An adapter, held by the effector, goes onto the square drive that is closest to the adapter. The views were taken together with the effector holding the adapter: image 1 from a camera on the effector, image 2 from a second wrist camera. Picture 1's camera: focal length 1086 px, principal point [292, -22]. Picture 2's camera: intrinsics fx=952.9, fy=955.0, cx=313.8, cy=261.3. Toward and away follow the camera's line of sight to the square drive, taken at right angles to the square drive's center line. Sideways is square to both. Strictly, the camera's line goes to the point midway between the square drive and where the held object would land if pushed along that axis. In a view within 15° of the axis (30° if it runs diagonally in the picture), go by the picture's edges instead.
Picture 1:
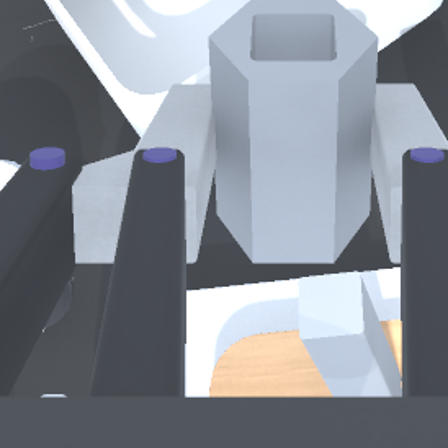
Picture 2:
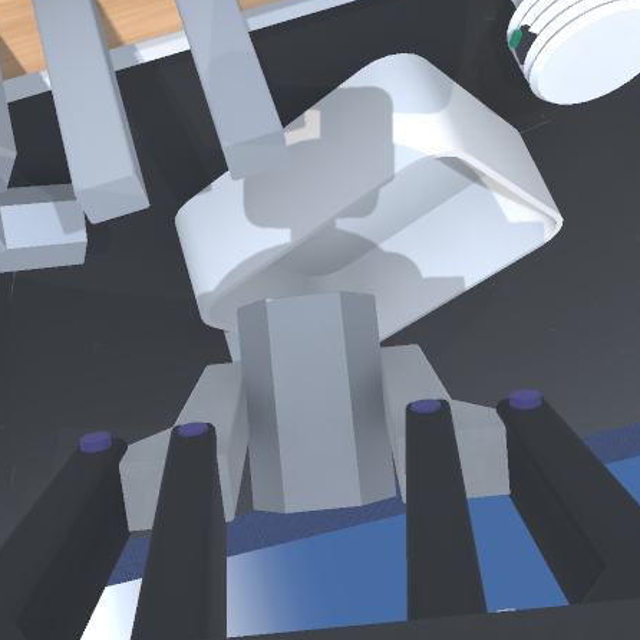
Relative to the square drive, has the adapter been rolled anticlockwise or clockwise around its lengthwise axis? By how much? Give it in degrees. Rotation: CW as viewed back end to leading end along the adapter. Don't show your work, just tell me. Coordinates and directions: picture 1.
1° anticlockwise
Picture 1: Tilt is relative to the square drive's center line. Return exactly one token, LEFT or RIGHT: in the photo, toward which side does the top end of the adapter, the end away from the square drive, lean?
RIGHT
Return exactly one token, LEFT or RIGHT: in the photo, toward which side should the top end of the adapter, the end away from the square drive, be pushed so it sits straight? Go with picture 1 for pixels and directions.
LEFT
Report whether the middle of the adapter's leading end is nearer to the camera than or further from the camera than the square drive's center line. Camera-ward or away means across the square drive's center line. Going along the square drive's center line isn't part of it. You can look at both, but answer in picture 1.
Further
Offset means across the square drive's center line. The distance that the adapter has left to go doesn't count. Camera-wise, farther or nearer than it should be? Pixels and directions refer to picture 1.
Farther
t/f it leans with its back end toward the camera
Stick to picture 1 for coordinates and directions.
false
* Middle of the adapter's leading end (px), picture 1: [293, 215]
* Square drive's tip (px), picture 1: [330, 304]
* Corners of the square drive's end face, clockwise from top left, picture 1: [297, 277], [360, 270], [364, 333], [299, 339]
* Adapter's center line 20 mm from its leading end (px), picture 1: [293, 125]
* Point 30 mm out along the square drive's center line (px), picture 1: [297, 236]
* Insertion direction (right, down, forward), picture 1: [0.22, 0.62, 0.75]
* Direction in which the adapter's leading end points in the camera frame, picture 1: [0.00, 0.86, 0.51]
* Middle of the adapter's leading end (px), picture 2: [305, 301]
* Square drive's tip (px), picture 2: [257, 156]
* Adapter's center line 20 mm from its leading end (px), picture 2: [315, 406]
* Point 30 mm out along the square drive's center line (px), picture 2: [299, 280]
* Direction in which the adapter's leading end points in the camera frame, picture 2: [-0.10, -0.98, 0.15]
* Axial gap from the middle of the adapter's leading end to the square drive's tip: 33.5 mm
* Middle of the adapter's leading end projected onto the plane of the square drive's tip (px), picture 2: [258, 162]
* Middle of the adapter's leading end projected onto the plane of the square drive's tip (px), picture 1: [329, 293]
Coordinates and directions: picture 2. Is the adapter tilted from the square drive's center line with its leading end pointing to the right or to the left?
Right
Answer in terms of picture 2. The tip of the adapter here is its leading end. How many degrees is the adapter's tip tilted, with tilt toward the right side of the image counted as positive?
13°
